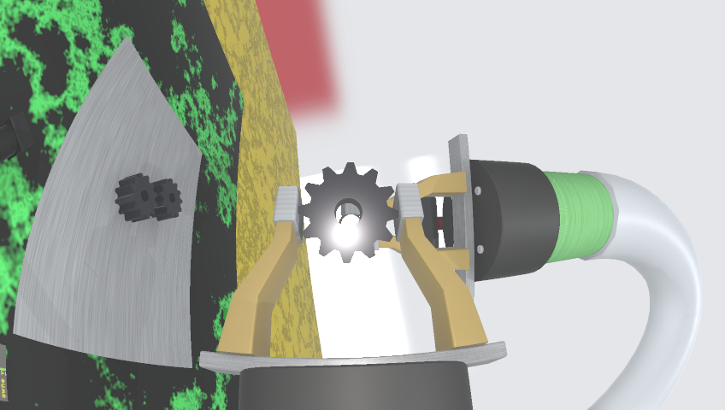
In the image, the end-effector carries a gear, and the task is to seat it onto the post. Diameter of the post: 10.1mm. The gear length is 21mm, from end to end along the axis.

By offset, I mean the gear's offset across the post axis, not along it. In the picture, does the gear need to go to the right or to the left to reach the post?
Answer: It needs to go to the right.
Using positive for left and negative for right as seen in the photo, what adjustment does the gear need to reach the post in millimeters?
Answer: -1.5 mm
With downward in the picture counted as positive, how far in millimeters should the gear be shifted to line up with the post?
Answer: +4.3 mm
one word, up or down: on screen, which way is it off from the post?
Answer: up
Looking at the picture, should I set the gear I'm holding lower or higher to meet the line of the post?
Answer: lower
